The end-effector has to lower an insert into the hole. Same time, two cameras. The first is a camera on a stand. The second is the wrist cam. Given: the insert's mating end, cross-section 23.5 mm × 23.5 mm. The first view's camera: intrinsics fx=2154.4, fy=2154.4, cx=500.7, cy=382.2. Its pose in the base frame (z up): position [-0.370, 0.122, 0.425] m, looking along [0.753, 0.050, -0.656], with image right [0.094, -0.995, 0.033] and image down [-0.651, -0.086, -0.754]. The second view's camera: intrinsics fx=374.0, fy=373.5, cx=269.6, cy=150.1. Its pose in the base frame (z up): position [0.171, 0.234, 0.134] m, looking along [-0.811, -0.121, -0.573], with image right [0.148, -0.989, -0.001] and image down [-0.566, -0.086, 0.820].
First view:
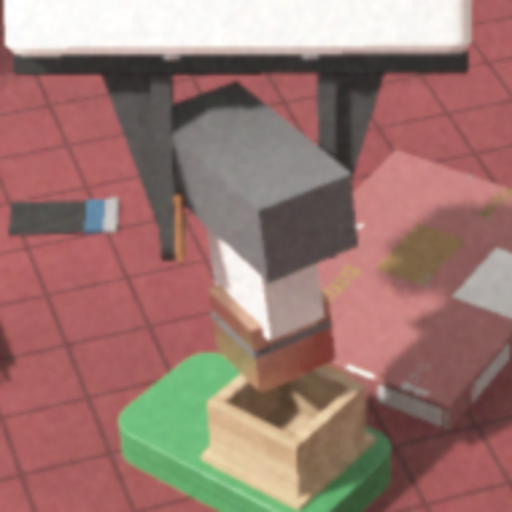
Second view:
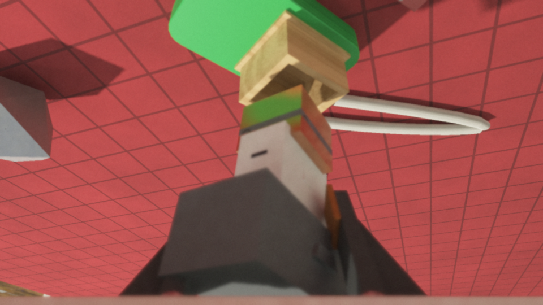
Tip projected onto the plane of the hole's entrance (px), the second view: (287, 92)
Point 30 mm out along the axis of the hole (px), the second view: (296, 161)
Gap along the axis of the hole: 11 mm
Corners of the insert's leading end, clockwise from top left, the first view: (220, 353), (292, 322), (333, 361), (261, 393)
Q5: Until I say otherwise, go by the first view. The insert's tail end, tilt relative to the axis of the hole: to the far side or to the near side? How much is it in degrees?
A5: Far side, 3°
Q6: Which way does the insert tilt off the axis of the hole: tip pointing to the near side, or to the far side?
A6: Near side
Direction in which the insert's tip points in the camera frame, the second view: [0.08, -0.78, 0.62]
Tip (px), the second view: (288, 115)
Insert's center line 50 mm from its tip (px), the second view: (279, 242)
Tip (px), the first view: (276, 357)
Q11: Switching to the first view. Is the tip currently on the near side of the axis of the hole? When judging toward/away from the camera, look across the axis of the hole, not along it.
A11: No
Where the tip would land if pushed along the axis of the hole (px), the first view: (278, 388)
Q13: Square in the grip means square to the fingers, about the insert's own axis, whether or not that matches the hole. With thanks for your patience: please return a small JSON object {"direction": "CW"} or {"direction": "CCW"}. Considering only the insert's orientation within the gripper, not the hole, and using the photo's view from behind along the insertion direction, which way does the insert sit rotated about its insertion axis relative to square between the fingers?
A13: {"direction": "CCW"}
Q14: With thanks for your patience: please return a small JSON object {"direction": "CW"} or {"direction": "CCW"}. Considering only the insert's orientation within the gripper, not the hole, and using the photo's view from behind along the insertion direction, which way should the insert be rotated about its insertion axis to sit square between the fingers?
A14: {"direction": "CW"}
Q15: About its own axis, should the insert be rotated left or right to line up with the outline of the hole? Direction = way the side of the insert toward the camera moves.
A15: Right
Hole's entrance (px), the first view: (286, 394)
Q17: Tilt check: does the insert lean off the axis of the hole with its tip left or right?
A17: Right
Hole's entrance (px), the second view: (293, 97)
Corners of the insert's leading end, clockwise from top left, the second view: (246, 105), (301, 84), (329, 124), (277, 141)
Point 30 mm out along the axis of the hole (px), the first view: (282, 308)
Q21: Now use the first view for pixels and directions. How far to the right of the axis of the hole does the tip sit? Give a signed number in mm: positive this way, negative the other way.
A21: -2
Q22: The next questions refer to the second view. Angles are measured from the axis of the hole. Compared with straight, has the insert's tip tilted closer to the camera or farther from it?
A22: Farther from the camera.
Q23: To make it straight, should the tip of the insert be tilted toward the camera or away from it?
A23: The tip should be tilted 4° toward the camera.
